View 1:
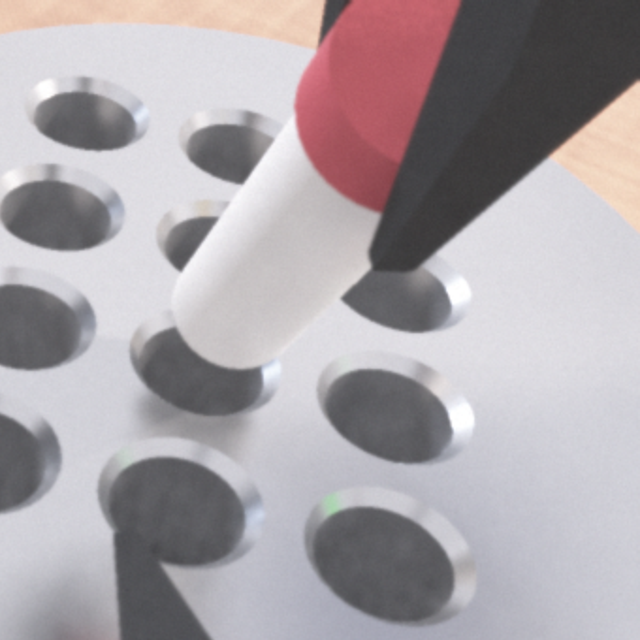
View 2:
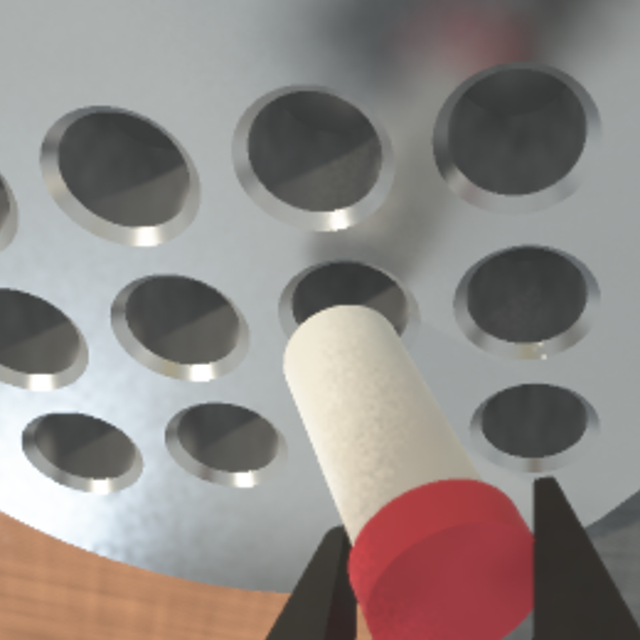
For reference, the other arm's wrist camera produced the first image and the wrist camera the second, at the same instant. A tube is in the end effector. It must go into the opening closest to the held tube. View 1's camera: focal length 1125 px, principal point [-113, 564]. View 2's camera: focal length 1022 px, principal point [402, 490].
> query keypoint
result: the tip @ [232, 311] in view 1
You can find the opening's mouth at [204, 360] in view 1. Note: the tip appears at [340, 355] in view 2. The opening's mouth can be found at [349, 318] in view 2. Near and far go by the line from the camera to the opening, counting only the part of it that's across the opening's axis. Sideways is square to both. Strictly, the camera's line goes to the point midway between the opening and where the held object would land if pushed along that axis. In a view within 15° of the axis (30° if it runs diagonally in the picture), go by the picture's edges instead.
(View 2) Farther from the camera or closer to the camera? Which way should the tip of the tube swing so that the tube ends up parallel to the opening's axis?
closer
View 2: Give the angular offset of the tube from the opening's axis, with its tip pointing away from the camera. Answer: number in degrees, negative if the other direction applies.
+13.6
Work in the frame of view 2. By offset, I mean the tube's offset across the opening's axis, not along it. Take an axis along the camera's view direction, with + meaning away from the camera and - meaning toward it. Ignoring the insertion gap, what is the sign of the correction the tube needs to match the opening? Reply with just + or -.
+
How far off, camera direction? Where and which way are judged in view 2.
1.0 mm too close to the camera.
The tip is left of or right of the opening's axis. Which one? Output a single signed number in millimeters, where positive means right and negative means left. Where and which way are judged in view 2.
-0.5
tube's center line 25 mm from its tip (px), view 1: [304, 228]
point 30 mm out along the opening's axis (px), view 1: [269, 200]
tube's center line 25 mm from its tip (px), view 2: [384, 445]
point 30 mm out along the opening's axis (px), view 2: [330, 451]
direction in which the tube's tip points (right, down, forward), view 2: [-0.29, -0.61, 0.74]
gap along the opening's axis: 10.3 mm
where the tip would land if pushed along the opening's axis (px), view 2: [346, 313]
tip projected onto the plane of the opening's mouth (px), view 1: [212, 361]
